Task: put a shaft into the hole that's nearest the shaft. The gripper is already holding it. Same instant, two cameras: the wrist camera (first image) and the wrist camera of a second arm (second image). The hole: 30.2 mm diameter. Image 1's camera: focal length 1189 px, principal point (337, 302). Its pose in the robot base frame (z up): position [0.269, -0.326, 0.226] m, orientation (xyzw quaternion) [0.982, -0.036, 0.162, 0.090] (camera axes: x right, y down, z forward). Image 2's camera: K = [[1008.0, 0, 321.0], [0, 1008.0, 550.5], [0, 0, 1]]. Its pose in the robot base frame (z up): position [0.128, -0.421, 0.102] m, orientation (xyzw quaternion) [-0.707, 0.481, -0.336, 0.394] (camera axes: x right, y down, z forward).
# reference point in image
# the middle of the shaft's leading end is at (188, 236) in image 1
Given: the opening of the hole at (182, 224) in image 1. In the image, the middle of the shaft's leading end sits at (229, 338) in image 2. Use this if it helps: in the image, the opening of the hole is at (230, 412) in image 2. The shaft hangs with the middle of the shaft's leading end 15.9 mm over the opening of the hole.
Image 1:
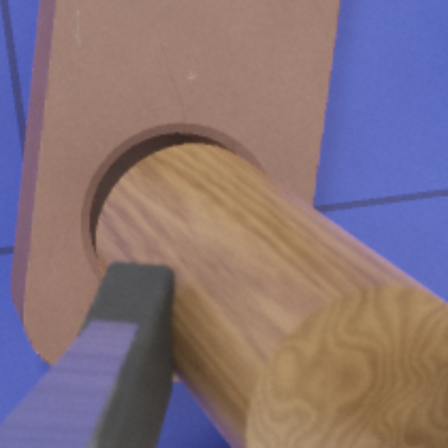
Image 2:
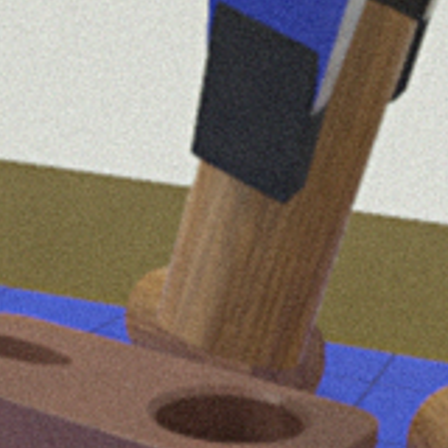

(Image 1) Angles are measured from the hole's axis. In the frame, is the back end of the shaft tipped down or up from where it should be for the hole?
down
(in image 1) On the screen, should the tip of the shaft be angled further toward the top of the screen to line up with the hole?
No
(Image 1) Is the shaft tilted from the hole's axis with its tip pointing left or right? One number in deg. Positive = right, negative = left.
-7
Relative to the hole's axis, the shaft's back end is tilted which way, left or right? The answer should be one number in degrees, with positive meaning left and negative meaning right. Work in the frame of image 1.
-7
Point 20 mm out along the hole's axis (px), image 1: (209, 238)
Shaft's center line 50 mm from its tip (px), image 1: (324, 366)
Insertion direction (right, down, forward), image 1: [-0.32, -0.17, 0.93]
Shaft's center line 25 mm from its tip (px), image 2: (269, 209)
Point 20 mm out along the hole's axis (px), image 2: (235, 314)
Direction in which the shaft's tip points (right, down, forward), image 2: [-0.33, 0.85, 0.41]
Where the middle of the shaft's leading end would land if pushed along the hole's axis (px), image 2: (225, 416)
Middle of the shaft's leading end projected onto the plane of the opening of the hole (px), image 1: (168, 225)
